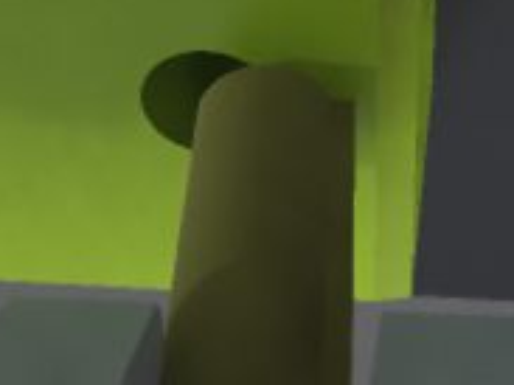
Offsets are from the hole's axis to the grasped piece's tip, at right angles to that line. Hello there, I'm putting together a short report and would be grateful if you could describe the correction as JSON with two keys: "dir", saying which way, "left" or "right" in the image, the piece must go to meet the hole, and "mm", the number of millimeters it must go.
{"dir": "left", "mm": 3.0}
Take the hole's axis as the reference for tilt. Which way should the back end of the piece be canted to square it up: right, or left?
It should be canted left.
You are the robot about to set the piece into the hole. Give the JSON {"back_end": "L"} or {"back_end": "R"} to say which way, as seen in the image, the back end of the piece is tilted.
{"back_end": "R"}
